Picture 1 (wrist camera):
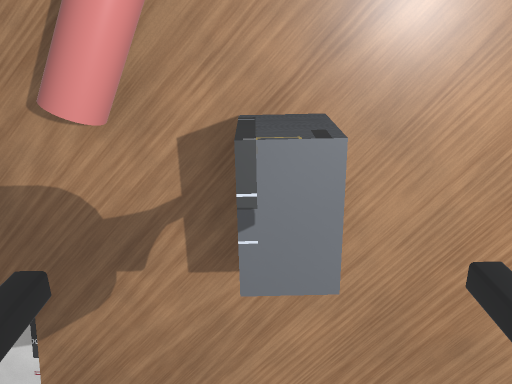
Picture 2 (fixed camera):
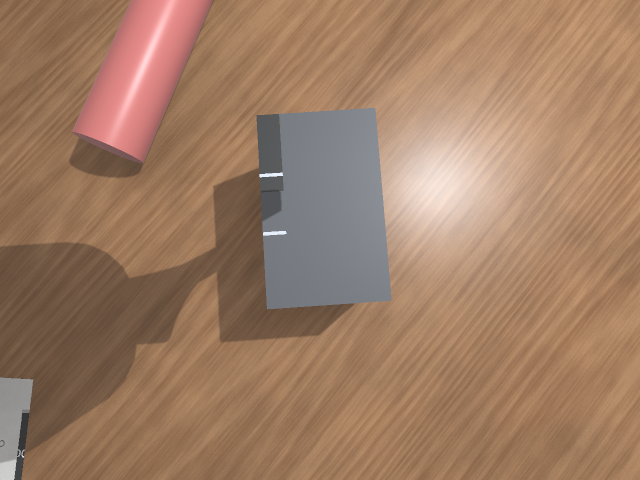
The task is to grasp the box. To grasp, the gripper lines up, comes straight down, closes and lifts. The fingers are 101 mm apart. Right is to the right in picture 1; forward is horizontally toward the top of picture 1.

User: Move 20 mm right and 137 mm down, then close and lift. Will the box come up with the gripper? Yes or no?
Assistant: Yes
